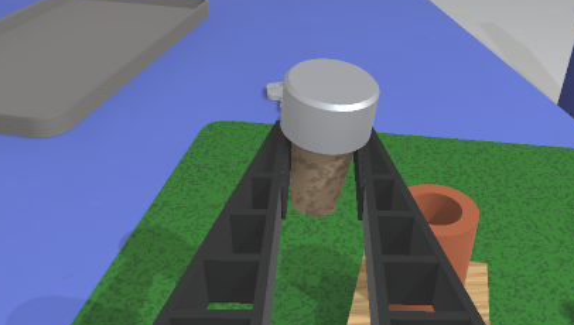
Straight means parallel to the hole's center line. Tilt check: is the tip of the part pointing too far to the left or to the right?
left

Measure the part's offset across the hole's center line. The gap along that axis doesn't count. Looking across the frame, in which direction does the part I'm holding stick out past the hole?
To the left.

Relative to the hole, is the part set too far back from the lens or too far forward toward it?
Too far forward toward the lens, 20 mm.

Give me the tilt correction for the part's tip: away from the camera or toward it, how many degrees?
Toward the camera, 5°
